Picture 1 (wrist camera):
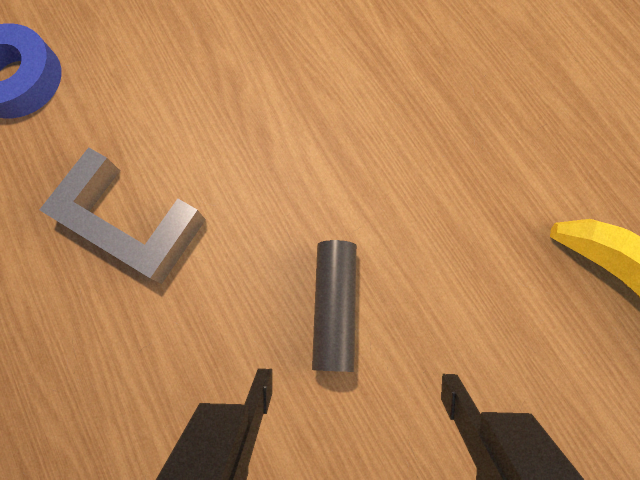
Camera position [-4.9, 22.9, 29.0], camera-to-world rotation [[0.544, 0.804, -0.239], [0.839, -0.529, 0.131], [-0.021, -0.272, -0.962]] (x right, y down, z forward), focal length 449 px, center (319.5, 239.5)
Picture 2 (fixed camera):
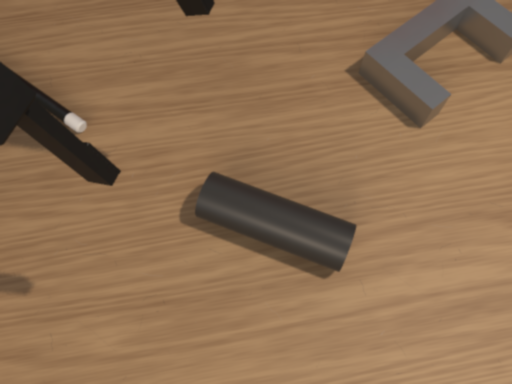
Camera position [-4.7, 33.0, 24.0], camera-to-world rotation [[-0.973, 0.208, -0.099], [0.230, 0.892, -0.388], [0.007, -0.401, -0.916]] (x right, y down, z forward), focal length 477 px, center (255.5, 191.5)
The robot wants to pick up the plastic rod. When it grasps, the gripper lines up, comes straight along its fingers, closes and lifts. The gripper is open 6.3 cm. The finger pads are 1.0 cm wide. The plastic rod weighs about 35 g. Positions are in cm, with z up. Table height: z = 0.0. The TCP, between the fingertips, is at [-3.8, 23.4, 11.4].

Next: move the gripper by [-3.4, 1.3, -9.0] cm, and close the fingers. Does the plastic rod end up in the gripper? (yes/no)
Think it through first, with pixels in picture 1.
Open fingertips: [281, 313] and [388, 316]
Their height above the table: 2.3 cm
Way in: clear.
The fingers overlap it by 0.4 cm from their tips.
They meet a corner or a slope.
That's too steep for friction to hold.
Answer: no
